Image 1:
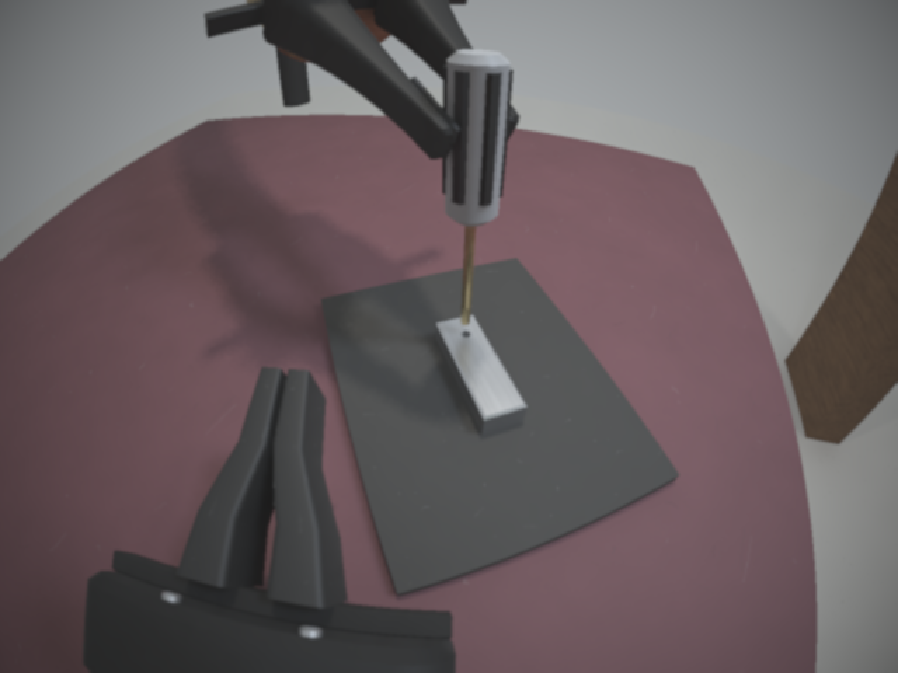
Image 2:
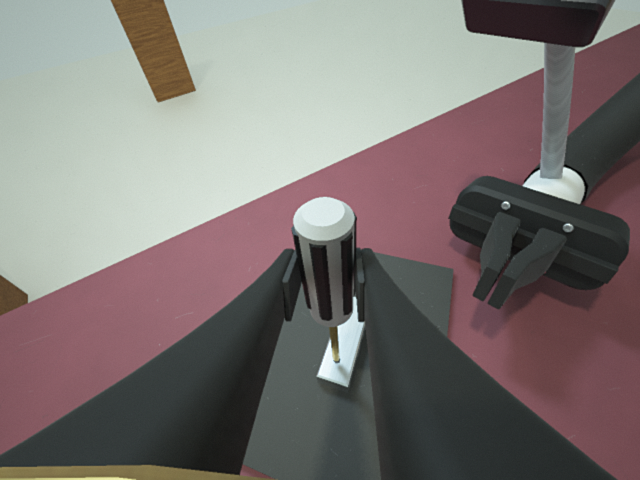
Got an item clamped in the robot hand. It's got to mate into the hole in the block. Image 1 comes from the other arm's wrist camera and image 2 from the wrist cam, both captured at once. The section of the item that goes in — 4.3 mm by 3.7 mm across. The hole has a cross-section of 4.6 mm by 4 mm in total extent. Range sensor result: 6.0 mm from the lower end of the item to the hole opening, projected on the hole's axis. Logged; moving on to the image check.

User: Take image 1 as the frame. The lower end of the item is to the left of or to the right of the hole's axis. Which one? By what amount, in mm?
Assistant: 0.6 mm left
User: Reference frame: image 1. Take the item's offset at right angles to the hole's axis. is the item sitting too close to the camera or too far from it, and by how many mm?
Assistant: too far from the camera, 1.0 mm
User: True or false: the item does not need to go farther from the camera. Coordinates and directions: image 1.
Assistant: True
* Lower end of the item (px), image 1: (465, 322)
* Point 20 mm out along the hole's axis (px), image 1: (468, 300)
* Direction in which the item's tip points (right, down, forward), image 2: [0.08, 0.68, 0.73]
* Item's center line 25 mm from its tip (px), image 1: (467, 277)
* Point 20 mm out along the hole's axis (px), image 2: (335, 345)
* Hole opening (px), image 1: (466, 334)
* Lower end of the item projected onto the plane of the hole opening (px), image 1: (464, 332)
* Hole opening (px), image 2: (336, 359)
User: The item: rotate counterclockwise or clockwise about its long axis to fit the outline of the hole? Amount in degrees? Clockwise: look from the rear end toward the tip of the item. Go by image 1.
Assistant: Unclear from this view: somewhere between 6 degrees clockwise and 27 degrees counterclockwise. A closer look or another angle would help.
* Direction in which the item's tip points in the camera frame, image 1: [-0.02, 0.70, 0.71]
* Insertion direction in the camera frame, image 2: [0.08, 0.67, 0.74]
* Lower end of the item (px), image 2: (336, 357)
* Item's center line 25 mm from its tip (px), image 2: (334, 338)
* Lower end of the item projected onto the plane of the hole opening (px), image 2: (336, 362)
